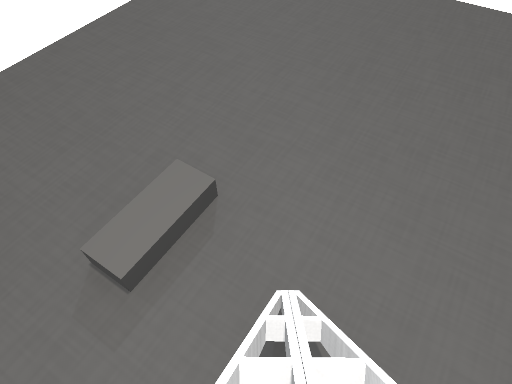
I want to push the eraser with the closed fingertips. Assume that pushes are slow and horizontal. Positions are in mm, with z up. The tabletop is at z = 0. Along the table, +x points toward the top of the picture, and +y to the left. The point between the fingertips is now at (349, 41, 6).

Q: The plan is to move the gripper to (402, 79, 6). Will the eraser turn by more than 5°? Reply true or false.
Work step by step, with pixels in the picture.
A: The push goes from (287, 296) to (191, 176).
In the picture, it goes mostly up.
The center of mass is at (155, 219).
The push's line passes right of the center of mass.
Pushing up, right of the center of mass, turns it counterclockwise.
Answer: true

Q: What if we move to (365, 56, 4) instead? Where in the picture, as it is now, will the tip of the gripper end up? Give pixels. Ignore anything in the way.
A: (244, 256)
